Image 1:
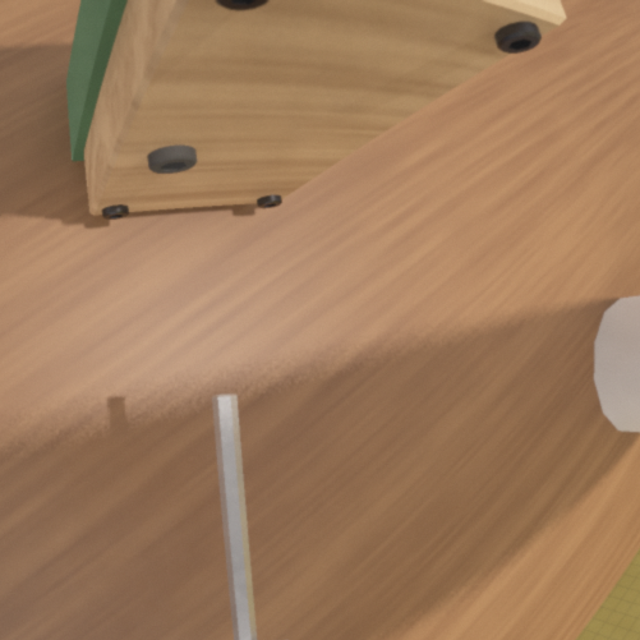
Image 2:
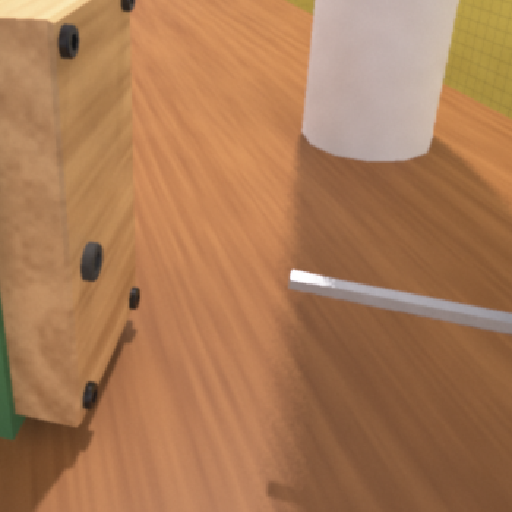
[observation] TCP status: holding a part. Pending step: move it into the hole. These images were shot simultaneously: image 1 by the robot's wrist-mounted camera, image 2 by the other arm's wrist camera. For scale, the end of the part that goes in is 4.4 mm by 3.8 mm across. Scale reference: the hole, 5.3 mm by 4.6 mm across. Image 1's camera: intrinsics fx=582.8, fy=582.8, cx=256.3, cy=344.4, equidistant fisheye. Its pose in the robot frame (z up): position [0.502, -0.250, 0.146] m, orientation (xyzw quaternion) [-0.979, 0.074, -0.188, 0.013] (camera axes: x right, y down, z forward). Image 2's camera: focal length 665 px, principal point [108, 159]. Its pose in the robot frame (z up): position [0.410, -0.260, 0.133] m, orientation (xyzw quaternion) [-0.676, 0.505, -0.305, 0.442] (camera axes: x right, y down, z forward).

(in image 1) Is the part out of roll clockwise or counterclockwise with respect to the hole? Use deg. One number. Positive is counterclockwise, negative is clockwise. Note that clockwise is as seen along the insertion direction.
19
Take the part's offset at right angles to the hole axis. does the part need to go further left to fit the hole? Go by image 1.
yes
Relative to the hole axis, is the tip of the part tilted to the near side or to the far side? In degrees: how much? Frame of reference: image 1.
Far side, 1°
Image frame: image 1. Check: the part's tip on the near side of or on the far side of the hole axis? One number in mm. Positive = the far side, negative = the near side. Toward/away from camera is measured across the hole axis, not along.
0.1
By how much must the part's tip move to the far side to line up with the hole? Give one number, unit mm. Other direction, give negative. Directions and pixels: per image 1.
-0.1
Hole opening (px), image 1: [173, 166]
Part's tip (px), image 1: [224, 394]
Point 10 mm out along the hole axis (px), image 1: [180, 218]
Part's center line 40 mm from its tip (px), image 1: [242, 603]
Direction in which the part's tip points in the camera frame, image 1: [-0.08, -1.00, 0.01]
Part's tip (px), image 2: [289, 279]
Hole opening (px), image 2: [97, 262]
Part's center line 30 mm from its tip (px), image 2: [444, 310]
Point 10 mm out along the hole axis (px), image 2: [139, 268]
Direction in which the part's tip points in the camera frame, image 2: [-0.93, -0.14, 0.35]
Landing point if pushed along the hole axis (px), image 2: [101, 252]
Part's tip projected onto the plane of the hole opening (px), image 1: [190, 164]
